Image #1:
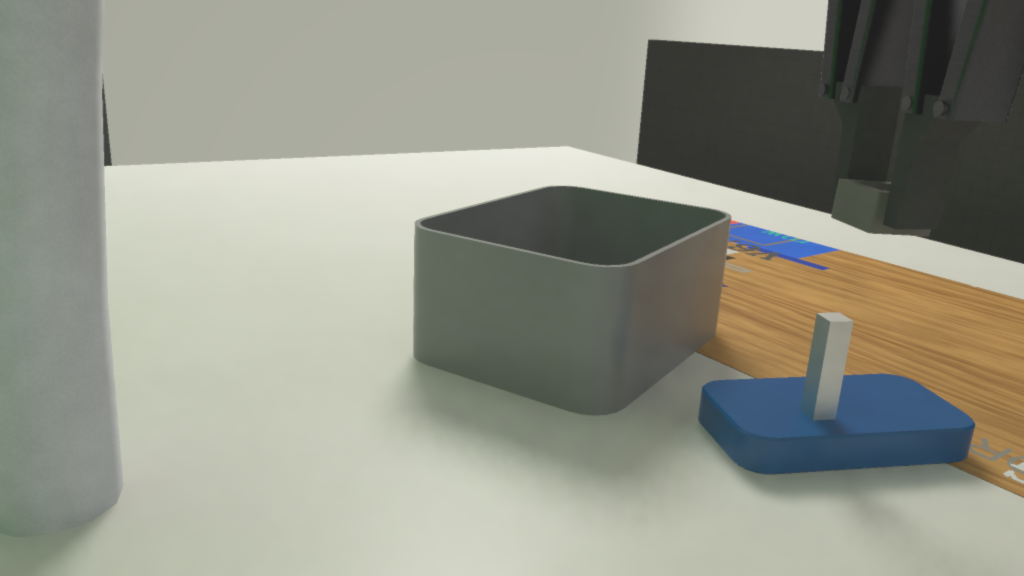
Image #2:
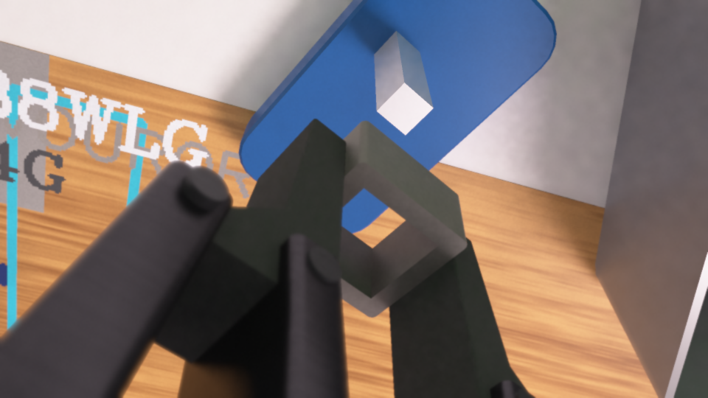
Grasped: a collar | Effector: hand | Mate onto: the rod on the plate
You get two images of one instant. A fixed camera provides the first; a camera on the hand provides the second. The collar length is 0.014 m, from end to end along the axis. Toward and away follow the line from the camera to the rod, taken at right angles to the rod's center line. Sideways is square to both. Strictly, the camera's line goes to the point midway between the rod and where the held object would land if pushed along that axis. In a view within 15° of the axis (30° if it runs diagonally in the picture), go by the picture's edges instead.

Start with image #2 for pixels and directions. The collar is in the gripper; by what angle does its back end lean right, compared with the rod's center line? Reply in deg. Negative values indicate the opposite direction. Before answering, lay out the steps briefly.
Leading end at [369, 199]
10 mm back along its center line: [368, 231]
If it were straight, that would be at [370, 230]
The difference has a component of 2.0 px left
At about 5.83 px/mm, that's 2.0 / 5.83 = 0.3 mm
Its back end leans asin(0.3 / 10) = 2° that way, so its leading end points right
So: -2
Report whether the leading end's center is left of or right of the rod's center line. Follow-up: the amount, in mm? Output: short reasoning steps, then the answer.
Leading end at [369, 199], rod at [405, 109]
Gap along the axis ≈ 35.2 mm
Pushed straight on, it lands at [368, 119]
Its miss has a component of 37.4 px left
Scale that way ≈ 4.3 px/mm
Offset = 37.4 / 4.3 = 8.7 mm
So: 8.7 mm left
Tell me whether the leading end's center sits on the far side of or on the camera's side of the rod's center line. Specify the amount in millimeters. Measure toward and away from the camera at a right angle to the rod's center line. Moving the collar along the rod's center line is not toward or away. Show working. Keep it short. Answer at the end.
Image #2: leading end at [369, 199], rod at [405, 109]
Image #1: leading end at [878, 226], rod at [834, 317]
Let g be the gap along the axis, d the offset away from image #2's camera, and s the offset to the right in image #2
s ≈ -8.7 mm
In image #2 it looks 15.2 mm out along the axis: 0.41 g + 0.91 d + 0.07 s = 15.2
In image #1 it looks 33.7 mm out along the axis: 0.95 g + 0.3 d + 0.04 s = 33.7
Solving: g = 35.4 mm, d = 1.4 mm
So: 1.4 mm to the far side
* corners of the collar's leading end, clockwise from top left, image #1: [829, 217], [887, 220], [930, 237], [868, 233]
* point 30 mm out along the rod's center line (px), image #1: [849, 237]
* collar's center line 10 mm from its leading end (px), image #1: [885, 198]
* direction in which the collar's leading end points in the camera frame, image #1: [-0.10, 0.95, 0.30]
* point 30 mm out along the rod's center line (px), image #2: [414, 173]
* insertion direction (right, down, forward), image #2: [0.01, -0.53, 0.85]
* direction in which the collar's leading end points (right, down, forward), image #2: [0.04, -0.56, 0.83]
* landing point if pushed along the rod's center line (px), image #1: [860, 321]
